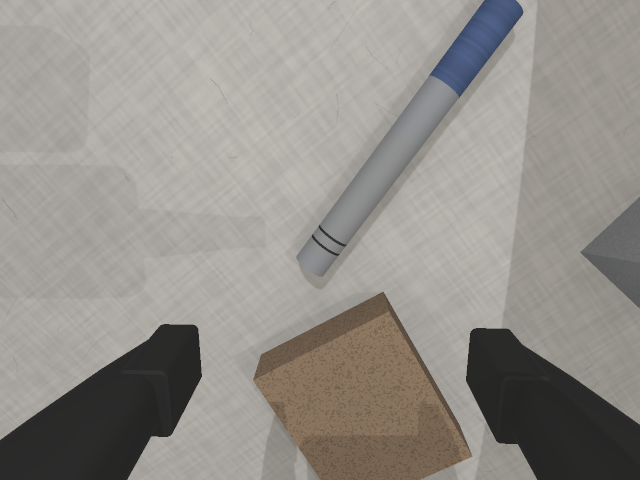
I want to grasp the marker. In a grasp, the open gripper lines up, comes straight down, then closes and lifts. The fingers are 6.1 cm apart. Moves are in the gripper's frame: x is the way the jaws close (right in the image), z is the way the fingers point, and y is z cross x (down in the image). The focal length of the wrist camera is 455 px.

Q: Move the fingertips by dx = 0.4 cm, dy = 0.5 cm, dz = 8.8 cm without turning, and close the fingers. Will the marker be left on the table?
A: Yes.

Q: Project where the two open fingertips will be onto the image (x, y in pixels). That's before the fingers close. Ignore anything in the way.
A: (270, 259) and (415, 260)

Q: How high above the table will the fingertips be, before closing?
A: 3.3 cm

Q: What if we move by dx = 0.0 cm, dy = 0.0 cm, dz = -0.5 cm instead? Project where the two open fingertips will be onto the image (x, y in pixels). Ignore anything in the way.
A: (194, 362) and (473, 366)

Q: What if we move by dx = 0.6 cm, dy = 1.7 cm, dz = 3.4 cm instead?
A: (253, 347) and (450, 349)

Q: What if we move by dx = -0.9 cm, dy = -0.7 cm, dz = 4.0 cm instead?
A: (207, 267) and (403, 269)

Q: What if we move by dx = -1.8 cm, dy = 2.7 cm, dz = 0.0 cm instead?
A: (134, 448) and (382, 453)

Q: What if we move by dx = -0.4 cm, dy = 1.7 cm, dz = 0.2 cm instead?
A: (192, 410) and (444, 415)

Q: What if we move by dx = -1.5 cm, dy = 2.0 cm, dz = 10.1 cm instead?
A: (234, 282) and (368, 284)

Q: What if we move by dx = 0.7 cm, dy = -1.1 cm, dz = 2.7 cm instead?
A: (250, 269) and (470, 271)
